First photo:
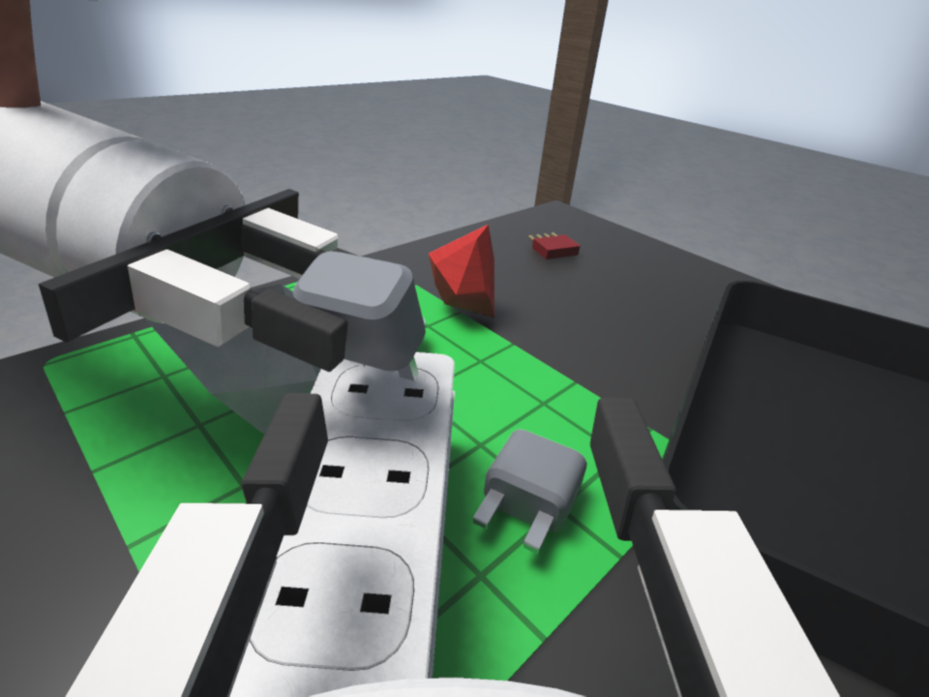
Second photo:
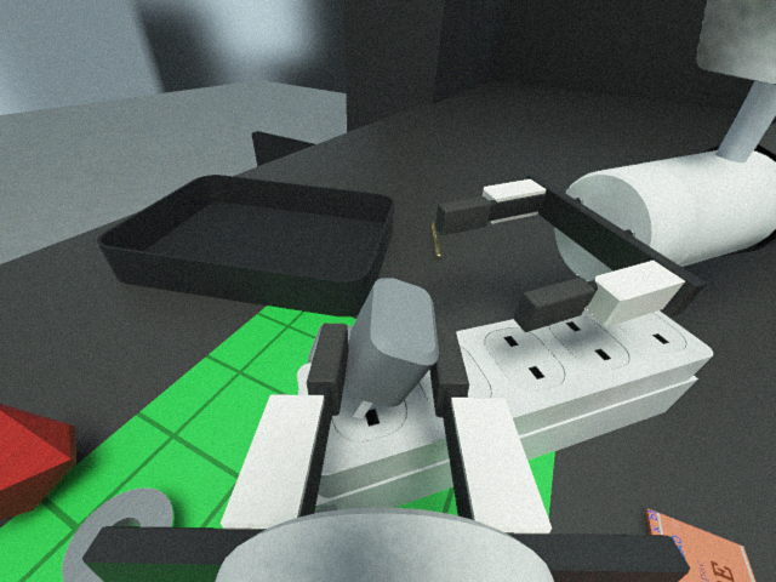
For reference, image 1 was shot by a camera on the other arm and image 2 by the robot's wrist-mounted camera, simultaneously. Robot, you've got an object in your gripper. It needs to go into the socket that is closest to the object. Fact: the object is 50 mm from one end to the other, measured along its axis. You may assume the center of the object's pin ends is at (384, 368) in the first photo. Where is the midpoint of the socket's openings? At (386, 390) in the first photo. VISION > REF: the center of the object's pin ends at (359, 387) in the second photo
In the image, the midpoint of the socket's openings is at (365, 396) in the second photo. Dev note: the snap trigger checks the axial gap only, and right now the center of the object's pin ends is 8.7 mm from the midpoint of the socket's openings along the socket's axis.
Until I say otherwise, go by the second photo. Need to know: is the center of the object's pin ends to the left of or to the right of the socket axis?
Left
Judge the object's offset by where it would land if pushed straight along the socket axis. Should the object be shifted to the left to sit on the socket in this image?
No
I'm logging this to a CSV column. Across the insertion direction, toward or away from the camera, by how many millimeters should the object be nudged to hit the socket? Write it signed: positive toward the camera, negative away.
-1.7
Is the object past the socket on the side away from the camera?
No
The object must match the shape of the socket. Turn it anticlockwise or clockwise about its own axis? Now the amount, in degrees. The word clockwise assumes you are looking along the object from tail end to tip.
Anticlockwise, 19°
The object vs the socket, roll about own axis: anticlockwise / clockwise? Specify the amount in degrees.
Clockwise, 19°
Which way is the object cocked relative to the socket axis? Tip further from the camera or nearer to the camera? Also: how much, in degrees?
Further, 4°
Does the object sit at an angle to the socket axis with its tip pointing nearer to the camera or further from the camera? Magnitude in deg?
Further, 4°
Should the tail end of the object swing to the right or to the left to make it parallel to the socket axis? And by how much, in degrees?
Left, 19°
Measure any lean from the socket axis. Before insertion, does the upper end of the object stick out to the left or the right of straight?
right
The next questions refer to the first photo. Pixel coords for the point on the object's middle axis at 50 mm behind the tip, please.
(350, 277)
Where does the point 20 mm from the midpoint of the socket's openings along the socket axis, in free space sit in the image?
(385, 349)
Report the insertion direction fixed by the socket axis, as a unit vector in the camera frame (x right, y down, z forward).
[-0.06, 0.82, 0.57]
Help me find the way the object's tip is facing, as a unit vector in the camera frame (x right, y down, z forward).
[0.11, 0.61, 0.78]
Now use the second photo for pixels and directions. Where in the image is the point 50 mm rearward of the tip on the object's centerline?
(408, 312)
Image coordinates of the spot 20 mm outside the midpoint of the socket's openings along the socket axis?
(365, 367)
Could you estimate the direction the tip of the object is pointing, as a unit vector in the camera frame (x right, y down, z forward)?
[-0.38, 0.69, 0.61]
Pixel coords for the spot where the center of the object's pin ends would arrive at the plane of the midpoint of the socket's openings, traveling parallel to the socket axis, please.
(359, 399)
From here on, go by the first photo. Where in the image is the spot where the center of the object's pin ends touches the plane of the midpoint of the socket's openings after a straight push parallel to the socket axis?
(384, 386)
